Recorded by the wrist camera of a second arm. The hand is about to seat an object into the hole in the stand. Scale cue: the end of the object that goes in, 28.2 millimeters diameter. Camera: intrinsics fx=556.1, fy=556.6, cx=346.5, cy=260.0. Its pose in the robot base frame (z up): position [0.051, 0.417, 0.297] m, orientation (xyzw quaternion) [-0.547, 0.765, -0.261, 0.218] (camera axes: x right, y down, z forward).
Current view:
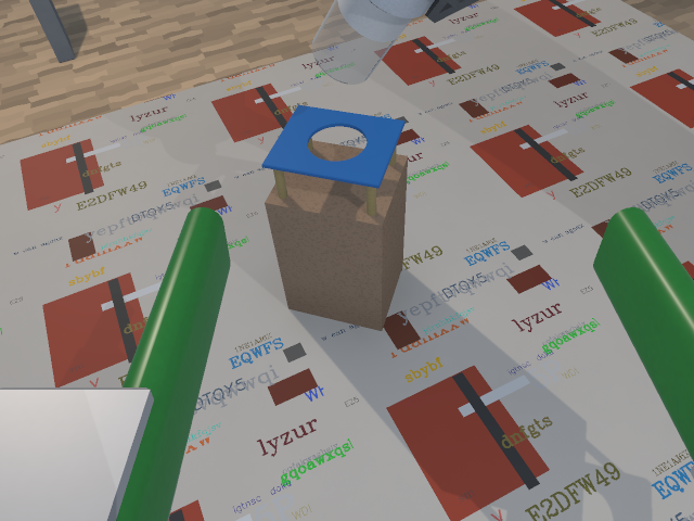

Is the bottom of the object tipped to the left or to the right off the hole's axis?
Left

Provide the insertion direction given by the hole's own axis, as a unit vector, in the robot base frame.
[0.00, 0.00, -1.00]

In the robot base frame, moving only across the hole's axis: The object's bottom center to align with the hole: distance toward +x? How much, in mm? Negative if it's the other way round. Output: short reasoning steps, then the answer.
Move to the right ≈ -4.7 mm, along [-0.26, -0.97, 0.00]
Move further from the camera ≈ 5.1 mm, along [0.97, -0.26, 0.00]
x: -4.7 × -0.26 + 5.1 × 0.97 = 6.2 mm
So: 6.2

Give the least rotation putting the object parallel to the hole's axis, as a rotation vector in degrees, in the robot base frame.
[-22, 24, 0]

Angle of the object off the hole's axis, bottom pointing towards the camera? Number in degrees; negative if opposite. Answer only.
-19

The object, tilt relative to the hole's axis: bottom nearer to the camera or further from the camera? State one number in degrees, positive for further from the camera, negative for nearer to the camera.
19

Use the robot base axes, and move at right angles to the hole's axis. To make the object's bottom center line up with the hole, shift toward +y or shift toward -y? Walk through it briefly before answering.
Move to the right ≈ -4.7 mm, along [-0.26, -0.97, 0.00]
Move further from the camera ≈ 5.1 mm, along [0.97, -0.26, 0.00]
y: -4.7 × -0.97 + 5.1 × -0.26 = 3.2 mm
So: +y

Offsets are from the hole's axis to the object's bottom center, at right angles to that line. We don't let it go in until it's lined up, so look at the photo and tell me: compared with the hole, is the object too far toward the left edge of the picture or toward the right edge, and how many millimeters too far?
Toward the right edge, 4.7 mm

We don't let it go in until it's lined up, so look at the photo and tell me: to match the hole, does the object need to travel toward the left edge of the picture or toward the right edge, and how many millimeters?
Toward the left edge, 4.7 mm

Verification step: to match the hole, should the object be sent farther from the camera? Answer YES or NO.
YES

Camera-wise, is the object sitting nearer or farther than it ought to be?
nearer
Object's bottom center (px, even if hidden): [341, 57]
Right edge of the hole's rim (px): [366, 139]
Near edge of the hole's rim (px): [338, 161]
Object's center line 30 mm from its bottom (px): [374, 6]
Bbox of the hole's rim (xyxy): [307, 123, 366, 161]
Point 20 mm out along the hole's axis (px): [334, 107]
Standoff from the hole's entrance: 48.3 mm
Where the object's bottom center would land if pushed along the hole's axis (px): [347, 147]
